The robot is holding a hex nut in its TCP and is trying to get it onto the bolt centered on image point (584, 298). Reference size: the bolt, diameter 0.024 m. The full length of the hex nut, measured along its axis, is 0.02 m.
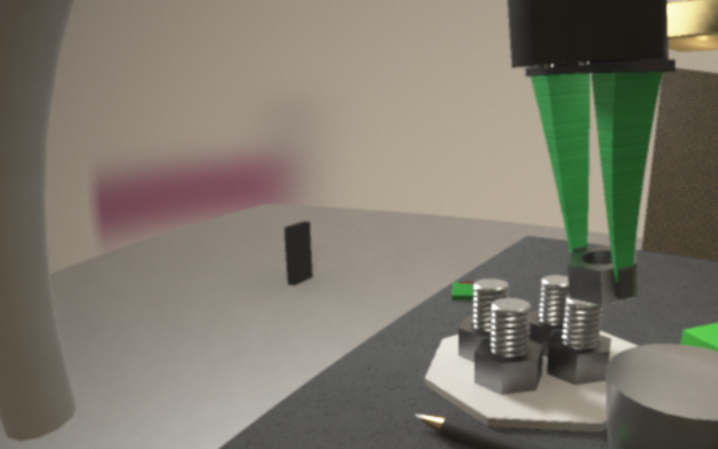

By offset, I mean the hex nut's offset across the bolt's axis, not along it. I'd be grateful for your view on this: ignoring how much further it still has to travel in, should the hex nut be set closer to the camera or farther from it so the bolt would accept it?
farther
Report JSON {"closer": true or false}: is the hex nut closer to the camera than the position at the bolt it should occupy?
{"closer": true}
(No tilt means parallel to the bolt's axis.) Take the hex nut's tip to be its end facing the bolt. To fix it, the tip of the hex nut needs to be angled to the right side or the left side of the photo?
It needs to be angled to the left side.
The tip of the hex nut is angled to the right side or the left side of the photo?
It is angled to the right side.
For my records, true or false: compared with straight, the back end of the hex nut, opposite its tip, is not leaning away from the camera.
True
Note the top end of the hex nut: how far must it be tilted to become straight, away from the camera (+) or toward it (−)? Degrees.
6°
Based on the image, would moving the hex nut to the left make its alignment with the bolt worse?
No
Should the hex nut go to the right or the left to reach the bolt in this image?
The left
